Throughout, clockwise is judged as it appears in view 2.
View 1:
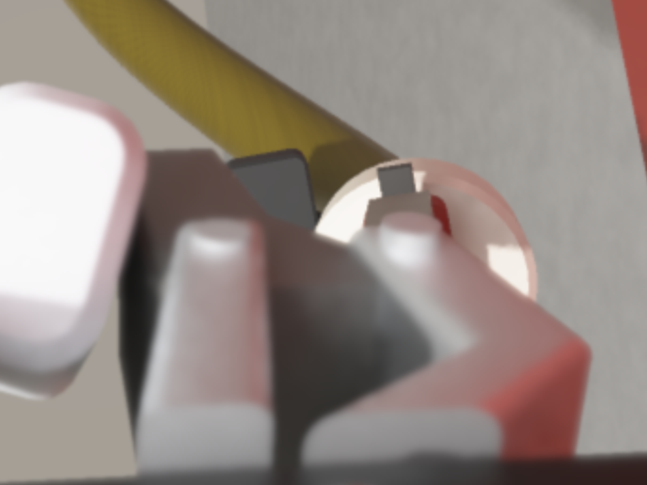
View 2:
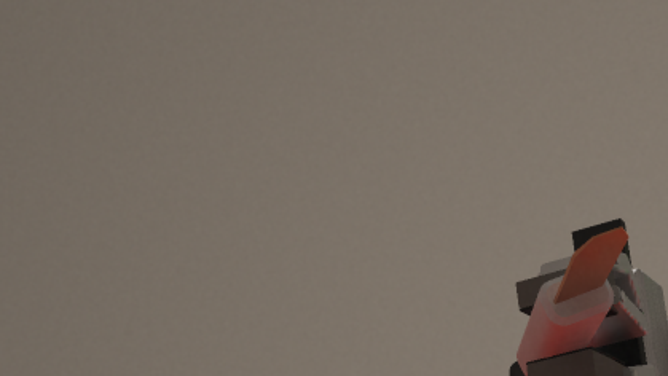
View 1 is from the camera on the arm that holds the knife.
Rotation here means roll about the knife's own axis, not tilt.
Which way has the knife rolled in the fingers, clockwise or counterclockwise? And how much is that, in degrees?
18° counterclockwise
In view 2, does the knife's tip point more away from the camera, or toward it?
Toward
